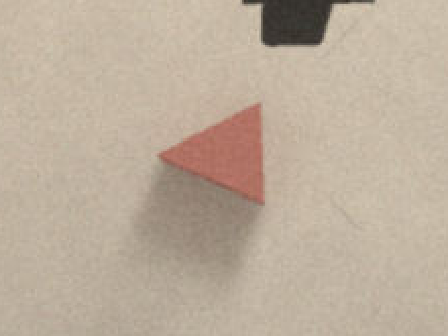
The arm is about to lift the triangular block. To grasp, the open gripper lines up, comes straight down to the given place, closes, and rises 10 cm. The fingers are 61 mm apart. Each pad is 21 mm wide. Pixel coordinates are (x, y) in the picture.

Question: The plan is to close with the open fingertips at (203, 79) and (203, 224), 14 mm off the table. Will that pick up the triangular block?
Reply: Yes
